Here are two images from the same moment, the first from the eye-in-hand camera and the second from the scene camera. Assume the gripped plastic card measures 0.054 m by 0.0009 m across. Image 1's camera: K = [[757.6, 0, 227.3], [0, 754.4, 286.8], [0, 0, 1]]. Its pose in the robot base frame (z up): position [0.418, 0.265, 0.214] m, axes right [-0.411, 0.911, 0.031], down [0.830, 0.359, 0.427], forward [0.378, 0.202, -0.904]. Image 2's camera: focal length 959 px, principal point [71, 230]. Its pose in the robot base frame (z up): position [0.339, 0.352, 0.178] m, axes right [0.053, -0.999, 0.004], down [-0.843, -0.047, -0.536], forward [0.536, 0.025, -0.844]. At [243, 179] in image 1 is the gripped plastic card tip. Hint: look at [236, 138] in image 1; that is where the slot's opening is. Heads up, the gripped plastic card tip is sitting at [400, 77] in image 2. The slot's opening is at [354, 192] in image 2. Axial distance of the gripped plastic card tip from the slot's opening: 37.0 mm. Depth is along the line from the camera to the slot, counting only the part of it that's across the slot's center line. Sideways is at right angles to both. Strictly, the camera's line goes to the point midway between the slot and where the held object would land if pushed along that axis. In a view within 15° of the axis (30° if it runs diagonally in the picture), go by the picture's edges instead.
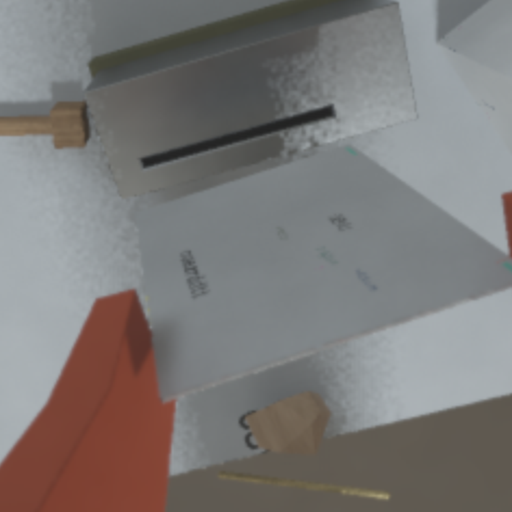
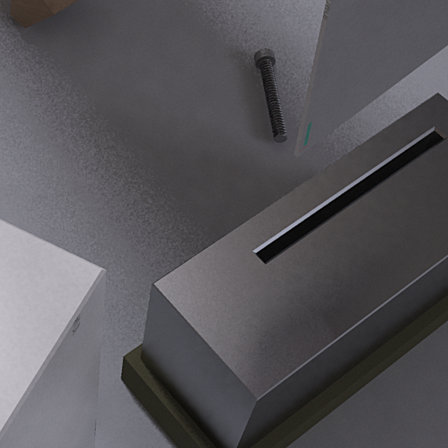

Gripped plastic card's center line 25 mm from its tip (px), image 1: [263, 209]
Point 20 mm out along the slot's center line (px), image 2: [378, 136]
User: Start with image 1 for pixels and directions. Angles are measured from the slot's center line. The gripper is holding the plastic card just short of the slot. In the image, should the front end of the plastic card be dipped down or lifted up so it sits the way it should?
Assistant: up
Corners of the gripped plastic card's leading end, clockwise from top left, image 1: [140, 210], [343, 145], [344, 148], [141, 214]
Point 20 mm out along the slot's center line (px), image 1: [239, 157]
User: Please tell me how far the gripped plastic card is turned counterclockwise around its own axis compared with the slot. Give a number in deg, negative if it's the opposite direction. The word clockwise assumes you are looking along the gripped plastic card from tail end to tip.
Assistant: 0
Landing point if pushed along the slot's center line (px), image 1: [236, 140]
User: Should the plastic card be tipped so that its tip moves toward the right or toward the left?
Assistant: Its tip should move toward the right.
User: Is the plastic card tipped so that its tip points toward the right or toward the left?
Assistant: Its tip points toward the left.
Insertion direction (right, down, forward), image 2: [0.00, 0.54, 0.84]
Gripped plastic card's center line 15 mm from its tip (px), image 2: [418, 26]
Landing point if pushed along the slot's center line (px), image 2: [352, 189]
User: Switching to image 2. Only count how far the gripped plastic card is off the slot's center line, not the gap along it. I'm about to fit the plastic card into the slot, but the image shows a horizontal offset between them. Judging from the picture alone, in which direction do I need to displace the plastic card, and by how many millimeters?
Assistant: Right, 0.6 mm.
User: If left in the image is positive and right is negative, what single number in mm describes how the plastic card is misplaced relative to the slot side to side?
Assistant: +0.6 mm
